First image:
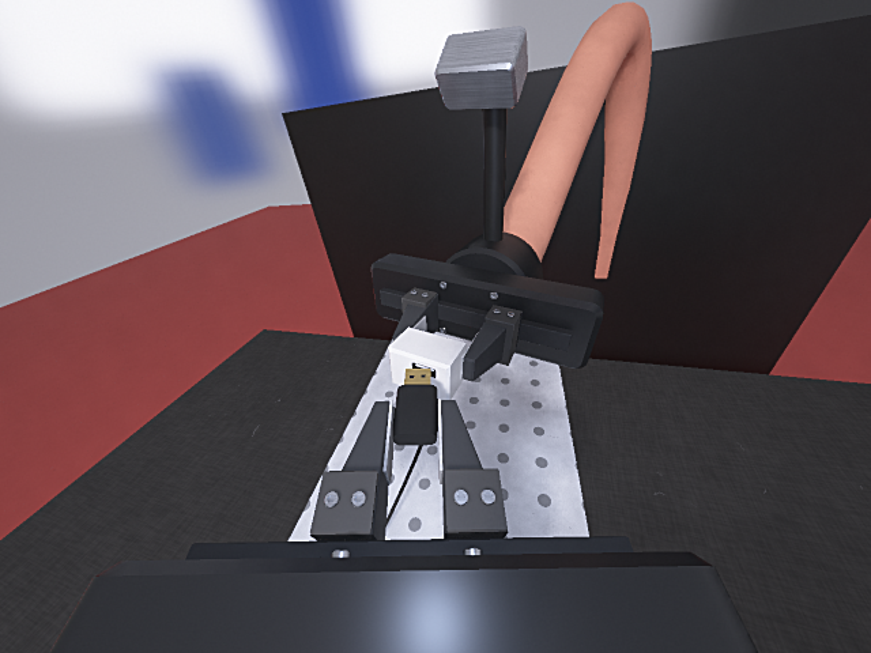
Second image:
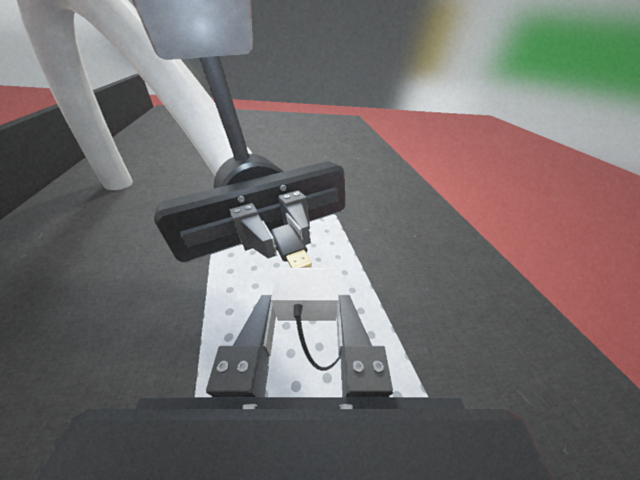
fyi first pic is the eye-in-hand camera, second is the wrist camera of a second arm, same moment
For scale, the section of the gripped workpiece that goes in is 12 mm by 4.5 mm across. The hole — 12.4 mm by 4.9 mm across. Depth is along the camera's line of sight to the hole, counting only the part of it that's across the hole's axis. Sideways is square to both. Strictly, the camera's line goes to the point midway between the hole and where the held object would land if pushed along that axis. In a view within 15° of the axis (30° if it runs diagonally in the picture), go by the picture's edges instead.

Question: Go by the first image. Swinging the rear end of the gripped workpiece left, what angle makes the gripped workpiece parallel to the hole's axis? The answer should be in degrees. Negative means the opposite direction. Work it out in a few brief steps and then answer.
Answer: Tip at [418, 371]
30 mm back along its center line: [415, 422]
If it were straight, that would be at [382, 416]
The difference has a component of 30.0 px right
At about 2.5 px/mm, that's 30.0 / 2.5 = 12.0 mm
Its rear end leans asin(12.0 / 30) = 24° that way, so its tip points left
Final answer: 24
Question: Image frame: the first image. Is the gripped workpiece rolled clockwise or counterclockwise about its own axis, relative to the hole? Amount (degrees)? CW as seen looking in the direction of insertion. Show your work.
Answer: Across its tip, its midline runs from [405, 371] to [430, 371]
Matched to the hole, that would run from [405, 371] to [430, 371]
So it's rolled about 0°
Final answer: 0°
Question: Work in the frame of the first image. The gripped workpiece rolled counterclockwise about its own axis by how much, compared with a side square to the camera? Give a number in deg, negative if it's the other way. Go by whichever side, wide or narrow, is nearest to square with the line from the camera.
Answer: 4
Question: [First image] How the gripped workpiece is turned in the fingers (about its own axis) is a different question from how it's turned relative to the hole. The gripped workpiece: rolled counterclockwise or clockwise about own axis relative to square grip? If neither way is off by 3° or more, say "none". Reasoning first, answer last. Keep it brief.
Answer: Across its tip, its midline runs from [405, 371] to [430, 371]
Square in the fingers, that would run from [405, 371] to [430, 371]
So it's rolled about 0°
Final answer: none
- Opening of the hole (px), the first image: [423, 370]
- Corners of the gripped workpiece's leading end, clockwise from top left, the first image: [405, 368], [430, 367], [431, 375], [406, 375]
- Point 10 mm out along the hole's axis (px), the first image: [413, 382]
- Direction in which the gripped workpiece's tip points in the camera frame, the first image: [-0.01, -0.56, 0.83]
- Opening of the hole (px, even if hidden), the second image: [300, 273]
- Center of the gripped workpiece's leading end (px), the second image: [303, 268]
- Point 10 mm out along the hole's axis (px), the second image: [301, 259]
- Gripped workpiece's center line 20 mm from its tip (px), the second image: [290, 246]
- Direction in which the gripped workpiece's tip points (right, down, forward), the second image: [0.45, 0.63, -0.63]
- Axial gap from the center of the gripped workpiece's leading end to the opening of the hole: 2.8 mm
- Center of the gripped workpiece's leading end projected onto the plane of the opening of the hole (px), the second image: [302, 272]
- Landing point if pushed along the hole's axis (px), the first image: [421, 368]
